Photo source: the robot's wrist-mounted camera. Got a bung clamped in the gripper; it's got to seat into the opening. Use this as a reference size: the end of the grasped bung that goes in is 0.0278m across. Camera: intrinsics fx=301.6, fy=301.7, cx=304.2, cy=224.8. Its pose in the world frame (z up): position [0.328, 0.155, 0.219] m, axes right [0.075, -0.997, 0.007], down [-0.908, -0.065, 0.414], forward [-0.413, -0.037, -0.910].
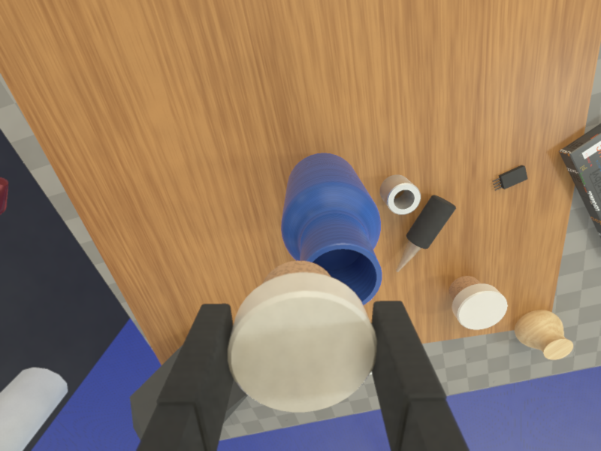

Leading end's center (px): [298, 294]
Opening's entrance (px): [341, 280]
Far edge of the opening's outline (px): [342, 308]
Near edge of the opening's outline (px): [339, 249]
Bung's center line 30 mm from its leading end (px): [303, 357]
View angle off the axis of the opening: 35°
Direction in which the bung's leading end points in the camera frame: [-0.07, -0.33, 0.94]
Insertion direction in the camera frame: [-0.01, -0.41, 0.91]
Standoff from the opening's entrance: 13 mm
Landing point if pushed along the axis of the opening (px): [298, 273]
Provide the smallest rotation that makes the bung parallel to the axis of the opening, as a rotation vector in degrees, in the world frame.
[-3, -6, 0]
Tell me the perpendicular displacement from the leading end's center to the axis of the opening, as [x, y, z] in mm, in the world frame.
[-2.0, -17.1, 0.0]
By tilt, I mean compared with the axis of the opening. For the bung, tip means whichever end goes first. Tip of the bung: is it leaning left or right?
Left.
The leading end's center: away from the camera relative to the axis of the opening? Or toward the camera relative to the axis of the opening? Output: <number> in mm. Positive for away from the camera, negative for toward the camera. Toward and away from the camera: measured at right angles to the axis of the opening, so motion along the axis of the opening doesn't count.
-5
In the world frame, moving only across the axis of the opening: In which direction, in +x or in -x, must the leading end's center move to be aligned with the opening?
-x
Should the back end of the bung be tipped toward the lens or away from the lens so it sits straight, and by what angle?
Away from the lens, 5°
